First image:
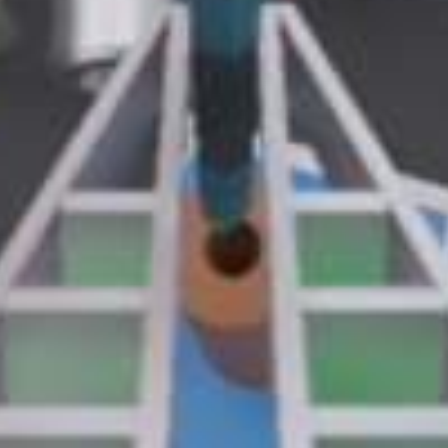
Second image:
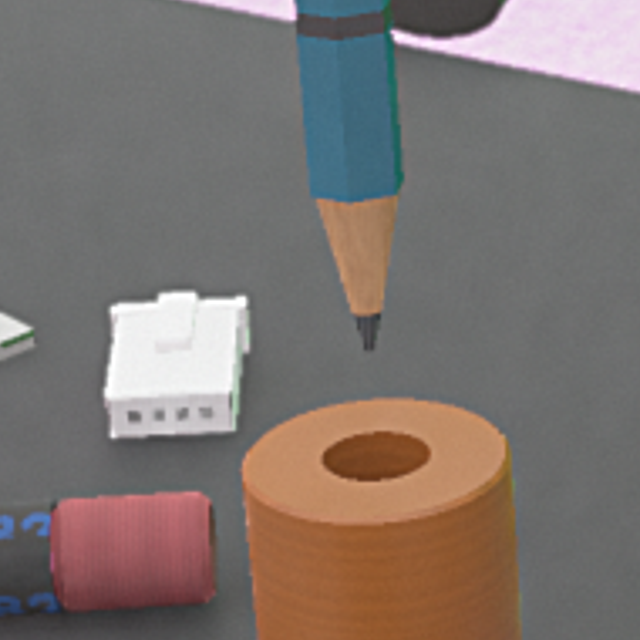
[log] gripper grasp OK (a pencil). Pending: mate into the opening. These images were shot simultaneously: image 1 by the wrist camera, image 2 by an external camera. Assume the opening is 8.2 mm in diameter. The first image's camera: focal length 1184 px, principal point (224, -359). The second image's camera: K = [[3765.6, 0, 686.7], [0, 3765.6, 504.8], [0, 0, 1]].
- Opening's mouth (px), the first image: (232, 246)
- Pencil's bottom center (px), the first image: (223, 228)
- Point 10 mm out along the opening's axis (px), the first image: (225, 224)
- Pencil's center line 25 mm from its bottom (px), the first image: (223, 165)
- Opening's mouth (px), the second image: (376, 456)
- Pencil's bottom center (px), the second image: (369, 350)
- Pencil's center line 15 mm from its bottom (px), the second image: (354, 154)
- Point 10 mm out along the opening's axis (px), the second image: (366, 335)
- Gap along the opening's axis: 0.0089 m
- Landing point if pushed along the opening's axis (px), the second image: (378, 458)
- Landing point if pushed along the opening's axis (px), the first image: (230, 247)
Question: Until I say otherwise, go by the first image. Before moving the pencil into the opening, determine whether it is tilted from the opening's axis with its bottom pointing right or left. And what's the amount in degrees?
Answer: 5 degrees left
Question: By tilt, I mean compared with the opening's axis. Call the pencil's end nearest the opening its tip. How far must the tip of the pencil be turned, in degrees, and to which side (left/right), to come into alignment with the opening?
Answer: 5 degrees, right
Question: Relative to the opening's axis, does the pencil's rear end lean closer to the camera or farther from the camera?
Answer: Closer
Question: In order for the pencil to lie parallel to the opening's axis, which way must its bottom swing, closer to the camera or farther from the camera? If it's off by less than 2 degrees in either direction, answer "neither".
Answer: Closer
